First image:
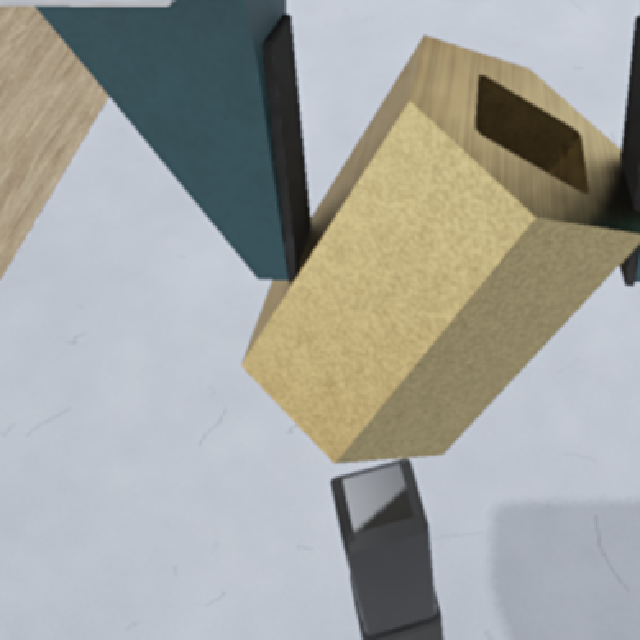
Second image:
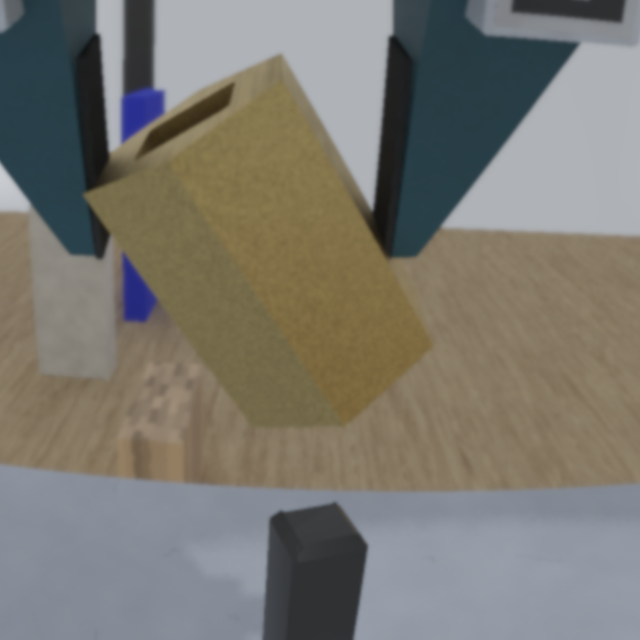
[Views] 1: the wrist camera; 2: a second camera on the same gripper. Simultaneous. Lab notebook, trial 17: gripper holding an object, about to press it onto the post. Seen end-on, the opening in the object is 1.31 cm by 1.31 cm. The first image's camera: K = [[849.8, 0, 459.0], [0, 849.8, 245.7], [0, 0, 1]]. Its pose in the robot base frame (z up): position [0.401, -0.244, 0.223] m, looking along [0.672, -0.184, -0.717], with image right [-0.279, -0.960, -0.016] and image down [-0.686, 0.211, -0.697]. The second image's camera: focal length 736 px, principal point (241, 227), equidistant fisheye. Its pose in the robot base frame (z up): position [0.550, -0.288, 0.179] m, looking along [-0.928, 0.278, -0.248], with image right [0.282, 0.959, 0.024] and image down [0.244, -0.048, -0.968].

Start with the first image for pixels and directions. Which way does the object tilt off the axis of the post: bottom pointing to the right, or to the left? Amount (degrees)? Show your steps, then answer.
Bottom at (354, 367)
30 mm back along its center line: (483, 196)
If it were straight, that would be at (322, 186)
The difference has a component of 160.3 px to the right
At about 9.77 px/mm, that's 160.3 / 9.77 = 16.4 mm
Its back end leans asin(16.4 / 30) = 33° that way, so its bottom points to the left
=> 33° left
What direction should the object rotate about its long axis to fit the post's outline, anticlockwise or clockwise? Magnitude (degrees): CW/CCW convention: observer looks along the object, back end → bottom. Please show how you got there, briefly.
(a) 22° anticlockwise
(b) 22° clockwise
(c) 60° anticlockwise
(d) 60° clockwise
Across its bottom, its midline runs from (255, 322) to (445, 409)
Matched to the post, that would run from (253, 354) to (441, 379)
So it's rolled about 22° clockwise
=> a
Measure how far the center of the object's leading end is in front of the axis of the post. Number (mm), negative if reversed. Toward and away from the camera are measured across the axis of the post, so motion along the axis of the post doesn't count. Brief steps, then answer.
The first image: bottom at (354, 367), post at (377, 497)
The second image: bottom at (338, 357), post at (318, 522)
Let g be the gap along the axis, d the offset away from the first image's camera, and s the offset to the right in the first image
s ≈ -0.1 mm
In the first image it looks 15.8 mm out along the axis: 0.47 g + 0.88 d = 15.8
In the second image it looks 22.9 mm out along the axis: 0.8 g - 0.56 d - 0.22 s = 22.9
Solving: g = 30.0 mm, d = 2.0 mm
=> -2.0
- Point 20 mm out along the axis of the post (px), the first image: (364, 423)
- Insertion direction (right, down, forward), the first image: [0.02, 0.70, 0.72]
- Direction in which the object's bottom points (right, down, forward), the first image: [-0.52, 0.68, 0.52]
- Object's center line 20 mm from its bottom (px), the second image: (266, 244)
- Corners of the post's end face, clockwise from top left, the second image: (276, 509), (336, 499), (362, 535), (299, 548)
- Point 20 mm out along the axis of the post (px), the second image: (328, 414)
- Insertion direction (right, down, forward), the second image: [-0.02, 0.97, 0.25]
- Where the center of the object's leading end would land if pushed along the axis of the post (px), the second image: (322, 529)
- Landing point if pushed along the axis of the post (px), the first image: (375, 487)
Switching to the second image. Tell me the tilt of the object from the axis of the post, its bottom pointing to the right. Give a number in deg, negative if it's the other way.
31
